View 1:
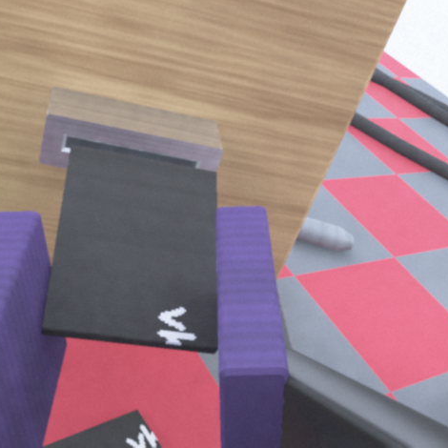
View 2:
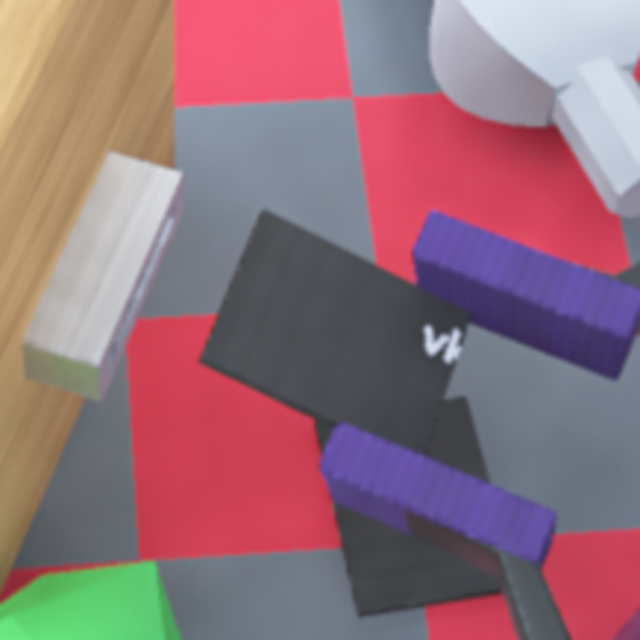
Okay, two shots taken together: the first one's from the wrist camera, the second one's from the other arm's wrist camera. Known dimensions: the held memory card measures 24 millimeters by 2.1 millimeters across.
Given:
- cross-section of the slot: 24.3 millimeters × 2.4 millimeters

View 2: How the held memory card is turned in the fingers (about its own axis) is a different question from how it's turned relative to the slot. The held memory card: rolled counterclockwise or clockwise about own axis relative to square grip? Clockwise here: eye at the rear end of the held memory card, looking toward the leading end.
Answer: Clockwise
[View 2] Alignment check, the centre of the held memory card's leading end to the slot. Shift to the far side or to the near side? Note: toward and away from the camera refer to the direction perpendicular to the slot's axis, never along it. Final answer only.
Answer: Far side
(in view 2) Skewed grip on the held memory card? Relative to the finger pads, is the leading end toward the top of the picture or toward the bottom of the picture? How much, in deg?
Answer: 0°
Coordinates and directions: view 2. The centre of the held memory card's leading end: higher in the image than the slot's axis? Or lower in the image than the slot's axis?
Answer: Higher
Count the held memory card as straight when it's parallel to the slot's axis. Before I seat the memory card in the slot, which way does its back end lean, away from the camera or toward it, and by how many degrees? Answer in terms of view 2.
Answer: Away from the camera, by 15 degrees.
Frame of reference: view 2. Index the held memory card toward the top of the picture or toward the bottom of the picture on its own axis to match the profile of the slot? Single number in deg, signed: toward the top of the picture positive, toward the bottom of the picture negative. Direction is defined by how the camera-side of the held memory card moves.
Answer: +1
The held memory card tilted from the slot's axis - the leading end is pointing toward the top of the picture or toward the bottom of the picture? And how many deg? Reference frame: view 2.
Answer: 9° up
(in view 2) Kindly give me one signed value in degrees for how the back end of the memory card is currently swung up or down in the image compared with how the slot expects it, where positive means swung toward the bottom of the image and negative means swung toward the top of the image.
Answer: +9°
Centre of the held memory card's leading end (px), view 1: (144, 161)
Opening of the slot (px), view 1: (132, 156)
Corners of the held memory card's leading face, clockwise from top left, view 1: (71, 143), (216, 171), (213, 178), (69, 152)
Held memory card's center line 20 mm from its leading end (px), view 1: (137, 266)
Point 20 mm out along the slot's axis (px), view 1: (133, 222)
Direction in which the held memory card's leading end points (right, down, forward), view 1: [-0.02, -0.81, 0.58]
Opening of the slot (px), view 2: (142, 285)
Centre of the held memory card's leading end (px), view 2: (230, 283)
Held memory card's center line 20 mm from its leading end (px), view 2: (365, 350)
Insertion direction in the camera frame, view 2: [-0.94, -0.28, 0.17]
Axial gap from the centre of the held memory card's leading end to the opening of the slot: 1.23 cm
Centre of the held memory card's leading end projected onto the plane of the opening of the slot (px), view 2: (142, 256)
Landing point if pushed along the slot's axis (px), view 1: (142, 125)
